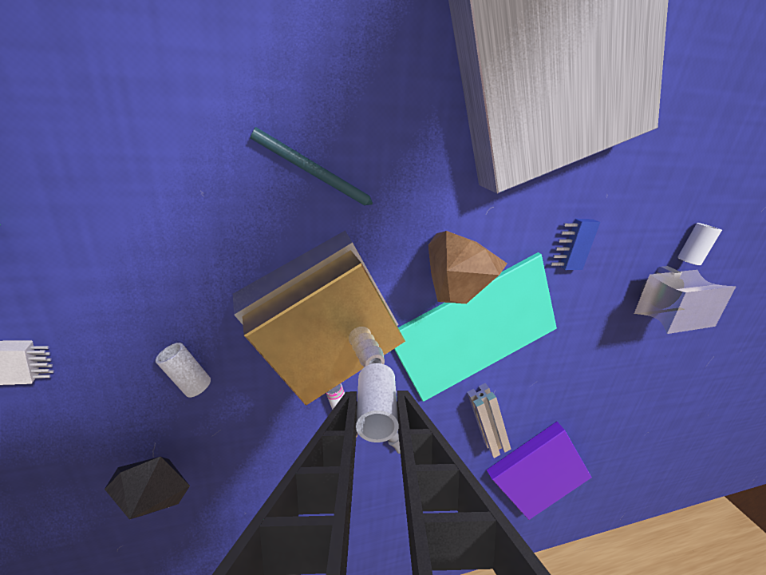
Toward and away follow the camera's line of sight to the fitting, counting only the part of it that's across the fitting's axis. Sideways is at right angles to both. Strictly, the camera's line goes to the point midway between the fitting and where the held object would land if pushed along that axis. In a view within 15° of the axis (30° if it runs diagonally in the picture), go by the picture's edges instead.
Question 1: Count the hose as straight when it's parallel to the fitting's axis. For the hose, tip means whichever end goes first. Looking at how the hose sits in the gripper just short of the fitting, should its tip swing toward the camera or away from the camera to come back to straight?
Its tip should swing 8° toward the camera.
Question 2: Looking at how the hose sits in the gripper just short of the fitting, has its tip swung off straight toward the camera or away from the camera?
Its tip has swung 8° away from the camera.
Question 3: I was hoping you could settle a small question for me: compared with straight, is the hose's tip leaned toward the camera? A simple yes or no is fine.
No
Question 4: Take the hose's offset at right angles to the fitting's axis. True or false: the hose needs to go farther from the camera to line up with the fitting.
True
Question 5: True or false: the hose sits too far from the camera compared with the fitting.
False
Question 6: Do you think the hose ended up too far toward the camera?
Yes
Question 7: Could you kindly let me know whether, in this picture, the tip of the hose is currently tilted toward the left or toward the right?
The tip is tilted toward the right.
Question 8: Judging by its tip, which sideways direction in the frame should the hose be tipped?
Left
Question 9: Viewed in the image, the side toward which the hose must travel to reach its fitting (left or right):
Right
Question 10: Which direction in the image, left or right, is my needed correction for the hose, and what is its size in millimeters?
Right, 2 mm
